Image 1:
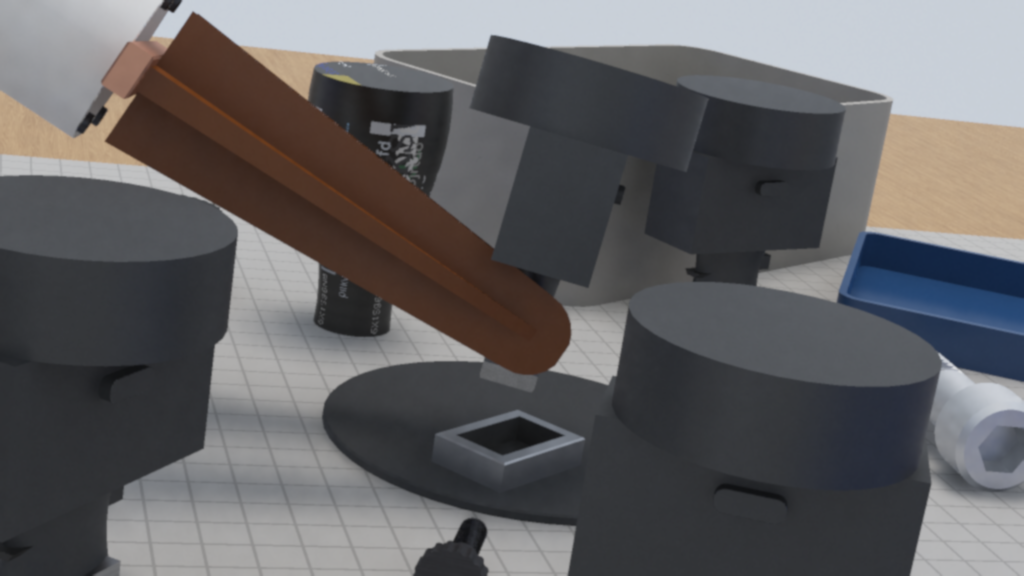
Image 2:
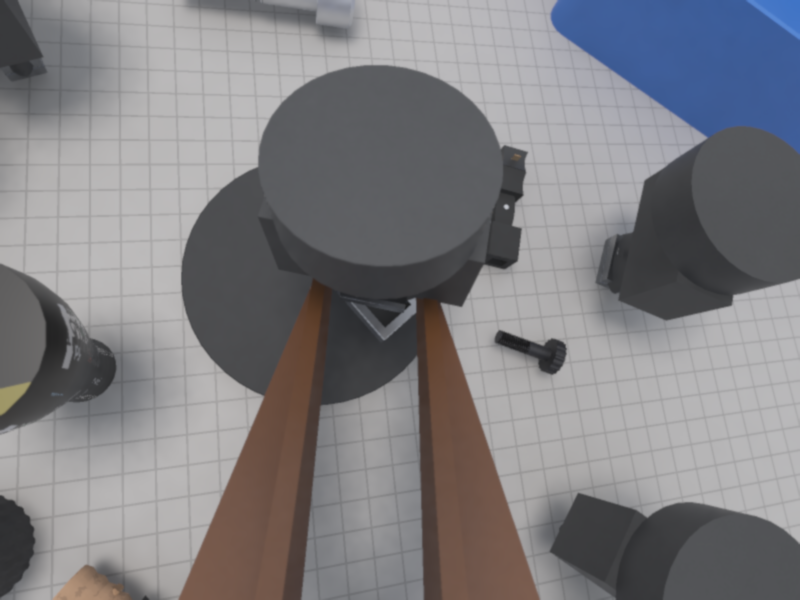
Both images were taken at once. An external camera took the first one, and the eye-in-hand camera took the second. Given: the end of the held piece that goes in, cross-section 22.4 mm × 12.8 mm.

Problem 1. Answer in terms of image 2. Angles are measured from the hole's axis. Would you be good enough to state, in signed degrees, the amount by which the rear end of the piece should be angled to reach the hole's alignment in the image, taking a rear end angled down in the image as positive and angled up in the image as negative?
+9°
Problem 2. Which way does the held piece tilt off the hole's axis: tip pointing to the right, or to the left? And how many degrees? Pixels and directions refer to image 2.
9 degrees right
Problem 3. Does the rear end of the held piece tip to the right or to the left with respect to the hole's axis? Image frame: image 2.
Left
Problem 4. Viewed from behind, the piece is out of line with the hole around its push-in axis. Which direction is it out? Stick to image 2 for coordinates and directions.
Counterclockwise
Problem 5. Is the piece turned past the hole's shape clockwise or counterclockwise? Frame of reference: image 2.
counterclockwise
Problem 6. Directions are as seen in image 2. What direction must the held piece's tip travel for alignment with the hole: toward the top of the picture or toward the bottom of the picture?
Up
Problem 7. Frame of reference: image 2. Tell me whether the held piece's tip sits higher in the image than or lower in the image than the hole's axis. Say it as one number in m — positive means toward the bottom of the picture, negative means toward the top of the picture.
0.0025
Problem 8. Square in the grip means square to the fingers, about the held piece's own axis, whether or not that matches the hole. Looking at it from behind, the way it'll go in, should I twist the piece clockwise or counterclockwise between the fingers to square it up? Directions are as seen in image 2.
counterclockwise
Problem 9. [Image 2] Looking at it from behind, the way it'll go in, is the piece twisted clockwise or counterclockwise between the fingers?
clockwise
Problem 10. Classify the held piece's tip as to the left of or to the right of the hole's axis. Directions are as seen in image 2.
Left
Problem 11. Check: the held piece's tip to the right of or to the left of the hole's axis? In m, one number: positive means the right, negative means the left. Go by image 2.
-0.0029
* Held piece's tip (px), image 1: [507, 378]
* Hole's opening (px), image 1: [511, 435]
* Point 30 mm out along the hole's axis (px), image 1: [530, 313]
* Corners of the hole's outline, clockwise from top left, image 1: [455, 434], [519, 416], [565, 435], [502, 455]
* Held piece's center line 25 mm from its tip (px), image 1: [537, 275]
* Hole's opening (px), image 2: [378, 292]
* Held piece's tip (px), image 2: [376, 291]
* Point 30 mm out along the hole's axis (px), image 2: [394, 272]
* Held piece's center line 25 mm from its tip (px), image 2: [377, 259]
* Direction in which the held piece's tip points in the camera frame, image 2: [-0.06, 0.37, 0.93]
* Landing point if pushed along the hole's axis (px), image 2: [370, 298]
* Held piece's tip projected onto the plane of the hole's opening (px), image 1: [499, 429]
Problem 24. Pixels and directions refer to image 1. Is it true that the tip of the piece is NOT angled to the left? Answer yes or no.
no
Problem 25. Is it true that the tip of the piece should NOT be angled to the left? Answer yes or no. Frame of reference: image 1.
yes
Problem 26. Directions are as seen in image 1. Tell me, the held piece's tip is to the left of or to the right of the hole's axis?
Left
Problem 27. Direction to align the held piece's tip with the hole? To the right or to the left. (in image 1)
Right
